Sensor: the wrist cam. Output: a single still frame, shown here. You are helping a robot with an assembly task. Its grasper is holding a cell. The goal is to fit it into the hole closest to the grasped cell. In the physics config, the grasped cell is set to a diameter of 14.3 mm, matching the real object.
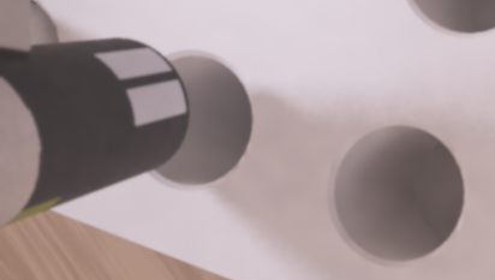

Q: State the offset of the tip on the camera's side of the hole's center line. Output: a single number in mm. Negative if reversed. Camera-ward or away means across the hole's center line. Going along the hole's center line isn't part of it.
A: 0.5

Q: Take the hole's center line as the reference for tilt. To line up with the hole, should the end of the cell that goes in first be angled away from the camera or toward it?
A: toward

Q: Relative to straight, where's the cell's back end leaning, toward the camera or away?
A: It's leaning toward the camera.

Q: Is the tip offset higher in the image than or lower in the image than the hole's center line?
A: Higher
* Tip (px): (126, 106)
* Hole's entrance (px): (189, 120)
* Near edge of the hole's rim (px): (249, 127)
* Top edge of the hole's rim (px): (196, 55)
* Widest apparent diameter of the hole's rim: 131 px
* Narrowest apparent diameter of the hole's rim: 118 px

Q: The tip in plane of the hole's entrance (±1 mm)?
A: No
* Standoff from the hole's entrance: 13.4 mm
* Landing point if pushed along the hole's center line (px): (194, 114)
